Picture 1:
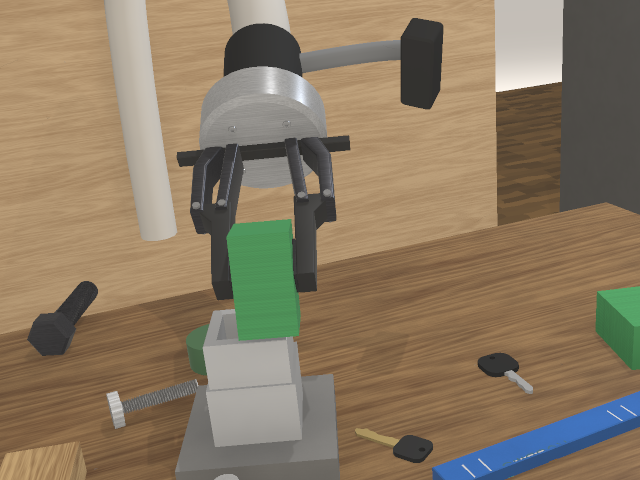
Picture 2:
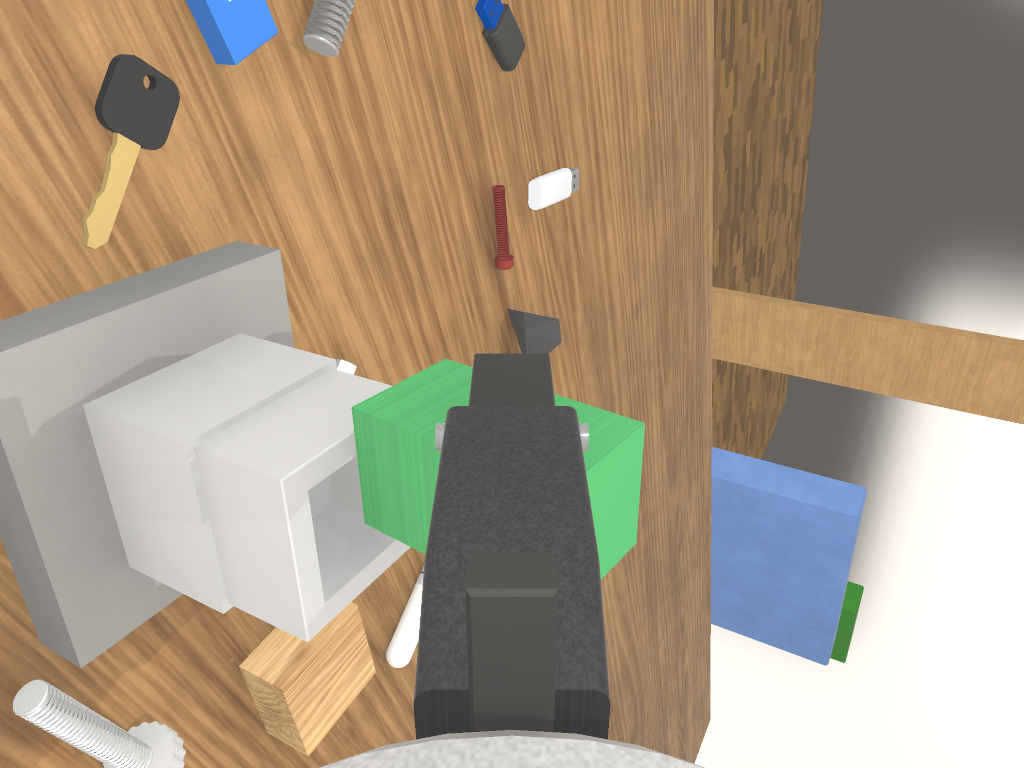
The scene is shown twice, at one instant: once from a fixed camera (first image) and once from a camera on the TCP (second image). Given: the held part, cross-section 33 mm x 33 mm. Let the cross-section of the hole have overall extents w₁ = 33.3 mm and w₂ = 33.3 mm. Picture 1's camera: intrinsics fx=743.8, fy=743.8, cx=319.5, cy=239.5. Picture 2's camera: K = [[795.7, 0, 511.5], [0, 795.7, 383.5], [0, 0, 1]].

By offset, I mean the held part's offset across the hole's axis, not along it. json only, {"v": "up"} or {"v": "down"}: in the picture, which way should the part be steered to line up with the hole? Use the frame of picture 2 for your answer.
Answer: {"v": "down"}

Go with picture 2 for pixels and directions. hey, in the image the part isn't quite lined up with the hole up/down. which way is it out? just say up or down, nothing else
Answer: up

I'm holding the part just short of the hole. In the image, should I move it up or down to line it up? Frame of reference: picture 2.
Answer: down

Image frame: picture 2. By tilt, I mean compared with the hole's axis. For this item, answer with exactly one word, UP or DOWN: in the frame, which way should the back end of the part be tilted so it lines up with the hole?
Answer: UP

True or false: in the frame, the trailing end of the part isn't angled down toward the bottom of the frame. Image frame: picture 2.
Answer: False

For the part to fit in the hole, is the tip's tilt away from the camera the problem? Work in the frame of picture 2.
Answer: Yes

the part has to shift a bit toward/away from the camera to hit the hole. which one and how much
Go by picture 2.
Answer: toward, 1.5 mm

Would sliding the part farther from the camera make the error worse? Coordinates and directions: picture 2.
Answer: Yes

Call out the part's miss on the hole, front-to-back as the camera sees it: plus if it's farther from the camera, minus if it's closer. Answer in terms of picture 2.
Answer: +1.5 mm
